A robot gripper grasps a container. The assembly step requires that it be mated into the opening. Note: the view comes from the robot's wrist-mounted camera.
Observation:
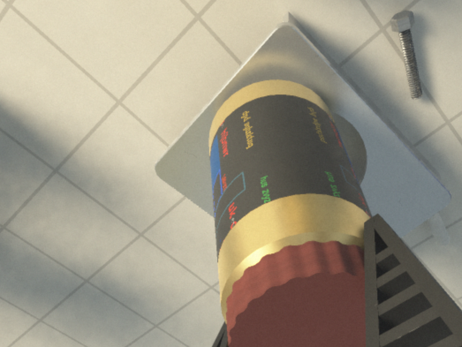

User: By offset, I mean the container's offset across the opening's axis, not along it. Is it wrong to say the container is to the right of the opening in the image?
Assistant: Yes
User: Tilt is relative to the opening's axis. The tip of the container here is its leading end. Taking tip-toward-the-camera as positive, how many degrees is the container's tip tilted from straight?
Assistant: 2 degrees
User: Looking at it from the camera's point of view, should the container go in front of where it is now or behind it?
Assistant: behind
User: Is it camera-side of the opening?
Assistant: Yes.
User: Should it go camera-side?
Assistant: No.
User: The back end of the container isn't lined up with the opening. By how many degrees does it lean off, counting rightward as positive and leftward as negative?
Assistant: +8°
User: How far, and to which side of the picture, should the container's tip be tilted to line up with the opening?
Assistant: 8° to the right
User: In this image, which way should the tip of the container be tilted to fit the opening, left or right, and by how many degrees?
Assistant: Right, 8 degrees
